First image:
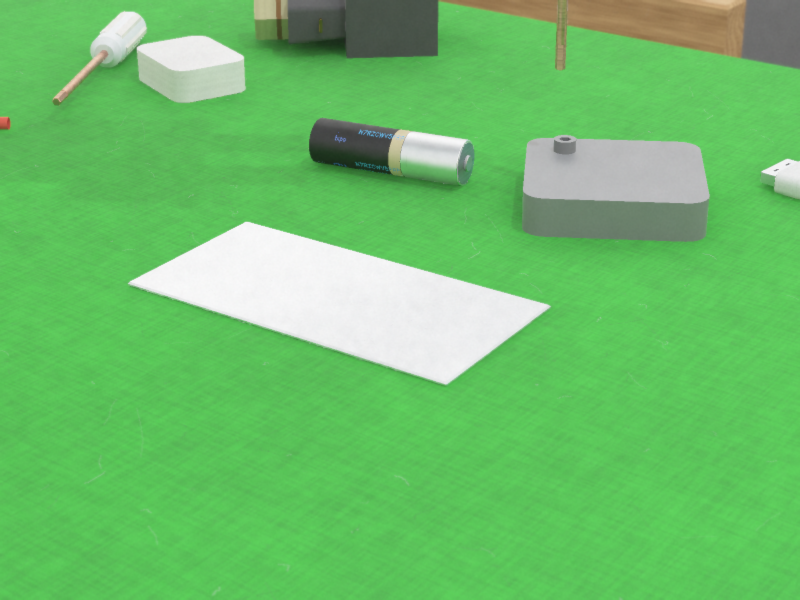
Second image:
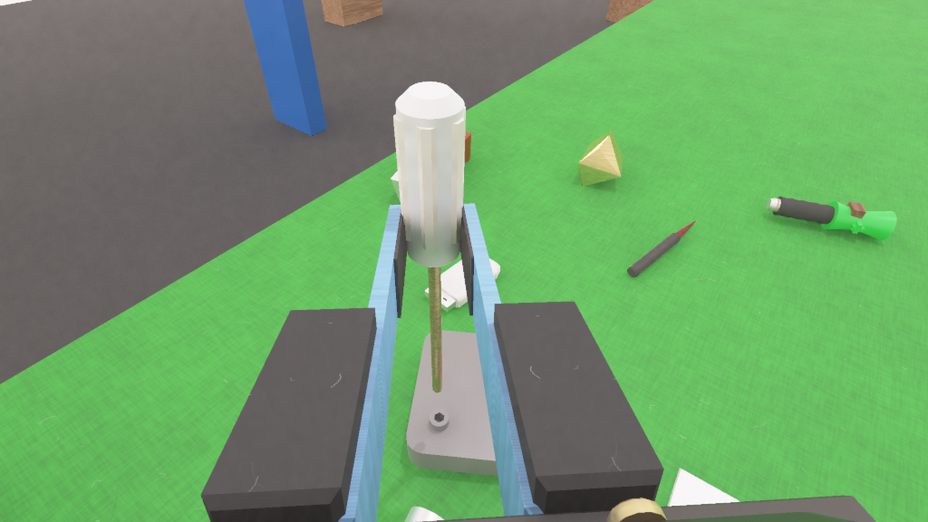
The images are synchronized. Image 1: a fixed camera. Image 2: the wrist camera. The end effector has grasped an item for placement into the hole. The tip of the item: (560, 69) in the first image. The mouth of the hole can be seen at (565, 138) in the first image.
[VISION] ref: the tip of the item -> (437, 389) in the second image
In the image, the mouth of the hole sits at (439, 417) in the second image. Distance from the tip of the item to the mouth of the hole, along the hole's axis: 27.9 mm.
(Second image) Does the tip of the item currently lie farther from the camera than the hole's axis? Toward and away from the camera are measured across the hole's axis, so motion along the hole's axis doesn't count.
No
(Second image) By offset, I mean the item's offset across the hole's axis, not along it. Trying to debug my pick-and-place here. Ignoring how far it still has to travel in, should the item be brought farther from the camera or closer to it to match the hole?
Farther
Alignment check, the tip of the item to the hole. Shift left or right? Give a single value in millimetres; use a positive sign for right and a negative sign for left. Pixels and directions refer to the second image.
+0.4
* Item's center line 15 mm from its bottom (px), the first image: (561, 30)
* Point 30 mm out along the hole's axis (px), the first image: (568, 63)
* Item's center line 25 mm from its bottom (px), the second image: (436, 351)
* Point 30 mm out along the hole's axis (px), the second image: (438, 379)
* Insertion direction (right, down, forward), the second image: [-0.02, 0.73, 0.68]
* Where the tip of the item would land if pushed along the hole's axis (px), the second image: (438, 423)
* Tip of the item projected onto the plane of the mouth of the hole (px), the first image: (557, 138)
